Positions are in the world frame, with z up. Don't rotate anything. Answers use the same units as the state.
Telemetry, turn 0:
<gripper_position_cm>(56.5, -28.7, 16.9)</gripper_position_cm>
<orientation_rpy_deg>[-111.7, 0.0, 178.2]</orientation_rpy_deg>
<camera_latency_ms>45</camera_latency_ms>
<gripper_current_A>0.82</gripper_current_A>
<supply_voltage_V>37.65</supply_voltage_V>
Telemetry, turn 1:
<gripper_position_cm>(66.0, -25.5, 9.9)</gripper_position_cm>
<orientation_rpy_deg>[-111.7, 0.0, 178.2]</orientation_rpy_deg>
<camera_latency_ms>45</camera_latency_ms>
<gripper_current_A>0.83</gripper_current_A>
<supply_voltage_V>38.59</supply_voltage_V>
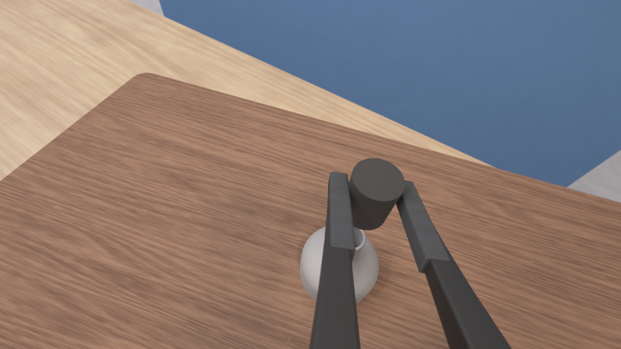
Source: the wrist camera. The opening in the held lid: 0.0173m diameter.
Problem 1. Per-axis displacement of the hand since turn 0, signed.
(9.5, 3.2, -7.0)
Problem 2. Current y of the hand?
-25.5
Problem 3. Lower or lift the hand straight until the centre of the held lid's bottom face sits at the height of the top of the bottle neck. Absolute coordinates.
(66.0, -25.5, 6.8)
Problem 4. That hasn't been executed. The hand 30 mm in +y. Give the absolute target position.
(66.0, -22.5, 9.9)
